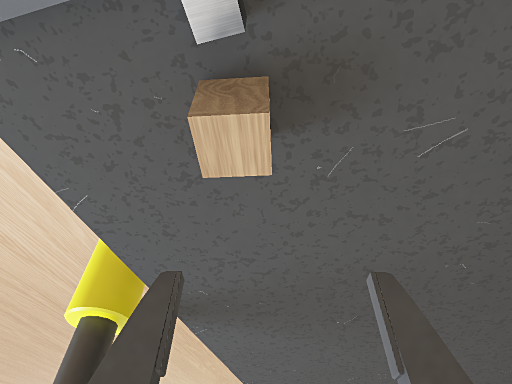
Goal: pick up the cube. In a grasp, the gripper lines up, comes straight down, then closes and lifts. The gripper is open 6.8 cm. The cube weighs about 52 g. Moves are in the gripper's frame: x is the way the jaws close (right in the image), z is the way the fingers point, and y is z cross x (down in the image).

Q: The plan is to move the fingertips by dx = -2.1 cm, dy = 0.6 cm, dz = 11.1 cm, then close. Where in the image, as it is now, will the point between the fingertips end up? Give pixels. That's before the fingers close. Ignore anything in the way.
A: (236, 124)

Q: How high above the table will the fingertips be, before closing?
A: 1.9 cm

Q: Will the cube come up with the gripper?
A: Yes

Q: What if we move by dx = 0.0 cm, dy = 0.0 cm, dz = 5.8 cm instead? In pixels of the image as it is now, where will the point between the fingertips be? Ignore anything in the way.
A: (272, 172)

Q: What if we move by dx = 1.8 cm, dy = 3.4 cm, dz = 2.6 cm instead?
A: (306, 264)

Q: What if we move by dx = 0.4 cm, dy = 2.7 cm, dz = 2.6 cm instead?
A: (279, 256)

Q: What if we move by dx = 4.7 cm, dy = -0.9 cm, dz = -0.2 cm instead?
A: (413, 267)

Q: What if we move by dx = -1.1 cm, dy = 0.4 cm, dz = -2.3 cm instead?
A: (242, 343)

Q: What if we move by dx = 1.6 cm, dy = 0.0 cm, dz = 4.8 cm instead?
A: (304, 185)
